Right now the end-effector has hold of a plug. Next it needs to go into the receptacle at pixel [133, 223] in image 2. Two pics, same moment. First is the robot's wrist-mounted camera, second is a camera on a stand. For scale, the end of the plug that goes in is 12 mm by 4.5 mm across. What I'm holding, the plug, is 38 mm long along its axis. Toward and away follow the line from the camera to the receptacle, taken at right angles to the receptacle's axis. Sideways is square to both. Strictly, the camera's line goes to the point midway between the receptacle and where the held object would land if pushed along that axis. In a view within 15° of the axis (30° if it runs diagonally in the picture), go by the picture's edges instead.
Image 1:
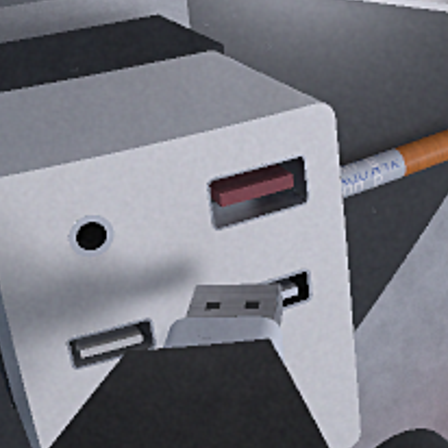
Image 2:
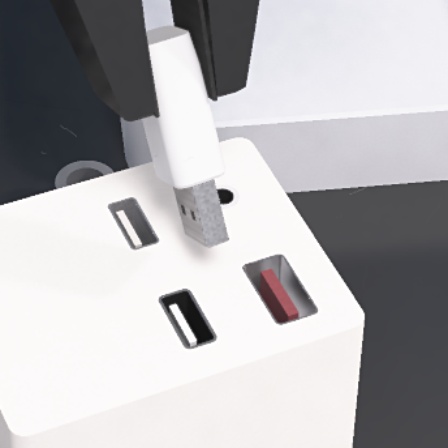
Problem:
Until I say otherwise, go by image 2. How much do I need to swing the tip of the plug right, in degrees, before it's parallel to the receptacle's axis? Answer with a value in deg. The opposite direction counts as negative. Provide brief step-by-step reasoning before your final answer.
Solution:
Tip at [207, 238]
30 mm back along its center line: [167, 79]
If it were straight, that would be at [209, 114]
The difference has a component of 41.0 px left
At about 5.77 px/mm, that's 41.0 / 5.77 = 7.1 mm
Its rear end leans asin(7.1 / 30) = 14° that way, so its tip points right
=> -14
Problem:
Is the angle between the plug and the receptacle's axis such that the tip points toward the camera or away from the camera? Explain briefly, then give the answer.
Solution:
If it were straight, the plug would be seen about 44° from end-on
It's seen about 73° from end-on
Its rear end leans 73 - 44 = 29° away from the camera, so its tip points toward the camera
=> toward
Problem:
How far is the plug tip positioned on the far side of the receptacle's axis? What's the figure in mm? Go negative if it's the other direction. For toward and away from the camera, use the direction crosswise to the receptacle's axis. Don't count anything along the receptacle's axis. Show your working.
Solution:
Image 2: tip at [207, 238], receptacle at [133, 223]
Image 1: tip at [239, 296], receptacle at [112, 343]
Let g be the gap along the axis, d the offset away from image 2's camera, and s the offset to the right in image 2
s ≈ 13.6 mm
In image 2 it looks -3.0 mm out along the axis: 0.7 g + 0.71 d - 0.02 s = -3.0
In image 1 it looks 3.2 mm out along the axis: 0.55 g - 0.53 d - 0.65 s = 3.2
Solving: g = 9.3 mm, d = -13.0 mm
=> -13.0
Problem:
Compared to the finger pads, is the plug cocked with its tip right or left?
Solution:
right
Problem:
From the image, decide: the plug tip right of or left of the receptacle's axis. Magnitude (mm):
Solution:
right, 13.6 mm
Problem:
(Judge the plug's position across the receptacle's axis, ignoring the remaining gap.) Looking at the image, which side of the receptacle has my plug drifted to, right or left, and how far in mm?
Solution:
Right, 13.6 mm
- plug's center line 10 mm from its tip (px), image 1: [230, 336]
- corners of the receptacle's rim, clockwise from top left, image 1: [68, 340], [149, 319], [154, 346], [74, 367]
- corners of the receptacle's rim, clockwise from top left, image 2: [109, 205], [133, 198], [158, 241], [133, 249]
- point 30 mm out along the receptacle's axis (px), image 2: [131, 103]
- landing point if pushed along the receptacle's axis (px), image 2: [206, 273]
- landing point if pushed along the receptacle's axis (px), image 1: [214, 271]
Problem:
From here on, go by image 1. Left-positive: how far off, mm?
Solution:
-18.8 mm
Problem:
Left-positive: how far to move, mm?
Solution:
18.8 mm
